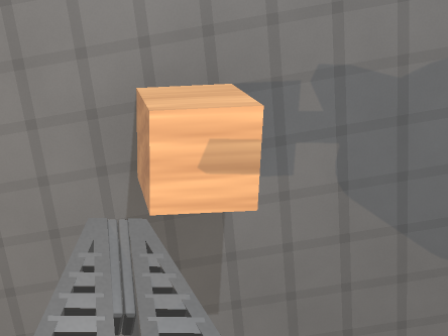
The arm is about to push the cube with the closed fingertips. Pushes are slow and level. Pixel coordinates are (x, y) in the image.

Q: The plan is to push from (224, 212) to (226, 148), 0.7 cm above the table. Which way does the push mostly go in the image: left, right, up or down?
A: up

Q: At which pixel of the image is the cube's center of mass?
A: (193, 145)

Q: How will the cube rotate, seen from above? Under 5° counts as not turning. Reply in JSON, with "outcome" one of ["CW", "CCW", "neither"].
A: {"outcome": "CCW"}
